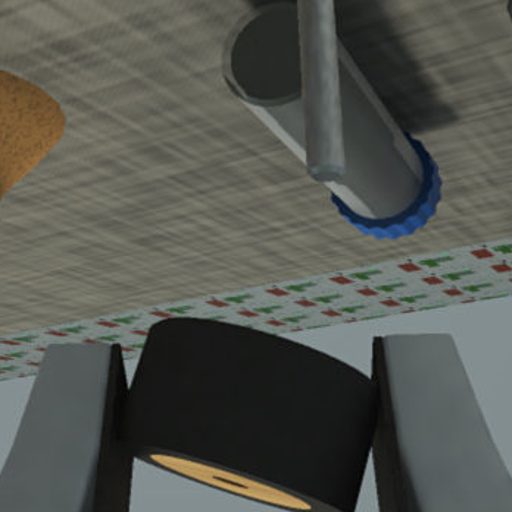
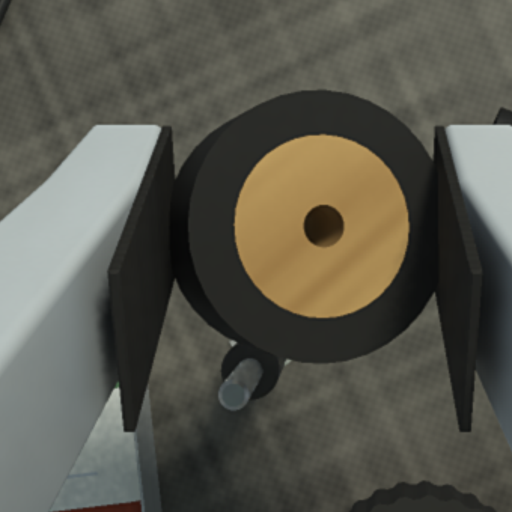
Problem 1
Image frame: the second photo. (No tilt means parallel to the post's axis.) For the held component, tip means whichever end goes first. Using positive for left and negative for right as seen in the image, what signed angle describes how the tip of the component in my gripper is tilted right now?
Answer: 18°
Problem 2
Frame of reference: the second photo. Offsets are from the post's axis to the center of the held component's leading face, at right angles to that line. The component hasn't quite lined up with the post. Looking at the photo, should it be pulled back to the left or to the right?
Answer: It should be pulled back to the left.
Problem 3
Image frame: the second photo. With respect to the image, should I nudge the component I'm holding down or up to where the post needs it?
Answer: down
